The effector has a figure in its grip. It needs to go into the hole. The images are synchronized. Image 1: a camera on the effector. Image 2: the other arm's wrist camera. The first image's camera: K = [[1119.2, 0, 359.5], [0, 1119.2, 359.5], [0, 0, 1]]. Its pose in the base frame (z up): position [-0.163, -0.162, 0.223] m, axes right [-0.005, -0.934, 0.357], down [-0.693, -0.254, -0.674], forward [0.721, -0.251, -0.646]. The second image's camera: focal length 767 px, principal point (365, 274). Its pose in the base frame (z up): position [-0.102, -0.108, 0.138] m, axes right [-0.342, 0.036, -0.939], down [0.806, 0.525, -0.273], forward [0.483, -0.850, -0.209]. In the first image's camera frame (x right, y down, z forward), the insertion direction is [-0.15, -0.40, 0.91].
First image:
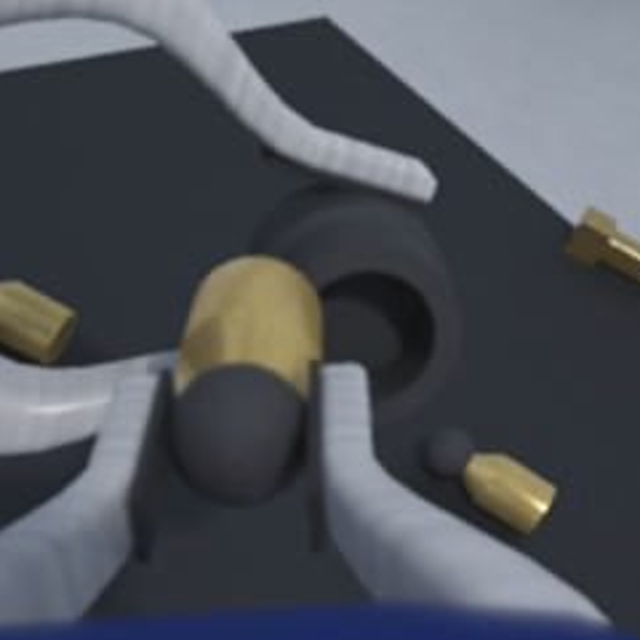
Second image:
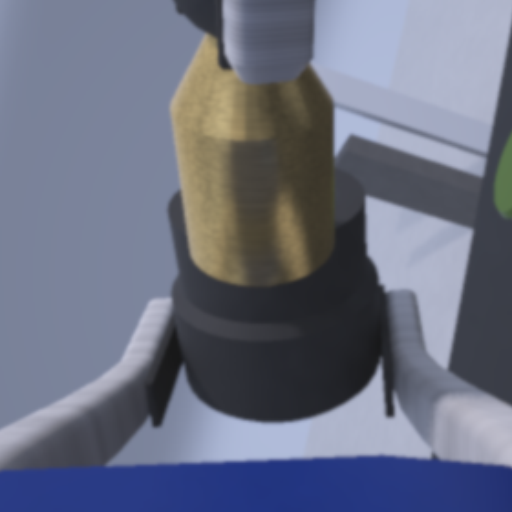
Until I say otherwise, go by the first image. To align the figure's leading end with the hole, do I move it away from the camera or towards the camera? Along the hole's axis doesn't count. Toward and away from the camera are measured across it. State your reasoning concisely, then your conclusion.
The first image: leading end at (256, 317), hole at (365, 338)
The second image: leading end at (262, 245), hole at (267, 198)
Let g be the gap along the axis, d the offset away from the first image's camera, and s the offset to the right in the first image
s ≈ -12.4 mm
In the first image it looks -7.5 mm out along the axis: 0.41 g + 0.91 d + 0.1 s = -7.5
In the second image it looks -5.2 mm out along the axis: 0.91 g + 0.19 d + 0.38 s = -5.2
Solving: g = 1.0 mm, d = -7.3 mm
=> away
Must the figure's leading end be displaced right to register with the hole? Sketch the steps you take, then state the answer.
Leading end at (256, 317), hole at (365, 338)
Gap along the axis ≈ 1.0 mm
Pushed straight in, it lands at (256, 314)
Its miss has a component of 98.1 px left
Scale that way ≈ 7.91 px/mm
Offset = 98.1 / 7.91 = 12.4 mm
=> yes
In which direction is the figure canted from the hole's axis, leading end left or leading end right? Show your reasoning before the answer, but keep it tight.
Leading end at (256, 317)
30 mm back along its center line: (241, 430)
If it were straight, that would be at (275, 426)
The difference has a component of 34.6 px left
At about 10.04 px/mm, that's 34.6 / 10.04 = 3.4 mm
Its tail end leans asin(3.4 / 30) = 7° that way, so its leading end points right
=> right
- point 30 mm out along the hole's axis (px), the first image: (409, 449)
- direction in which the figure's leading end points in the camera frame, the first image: [-0.03, -0.41, 0.91]
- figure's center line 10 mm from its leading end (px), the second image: (257, 167)
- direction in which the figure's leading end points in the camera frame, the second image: [-0.02, 0.80, 0.60]
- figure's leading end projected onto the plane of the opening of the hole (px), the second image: (263, 252)
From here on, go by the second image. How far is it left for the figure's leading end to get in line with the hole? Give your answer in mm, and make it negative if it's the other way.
-1.1
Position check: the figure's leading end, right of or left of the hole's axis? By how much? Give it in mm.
1.1 mm left
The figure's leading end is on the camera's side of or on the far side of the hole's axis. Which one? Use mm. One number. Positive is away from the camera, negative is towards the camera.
-14.4
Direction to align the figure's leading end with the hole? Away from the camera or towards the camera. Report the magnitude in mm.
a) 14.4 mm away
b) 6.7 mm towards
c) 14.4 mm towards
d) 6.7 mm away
a
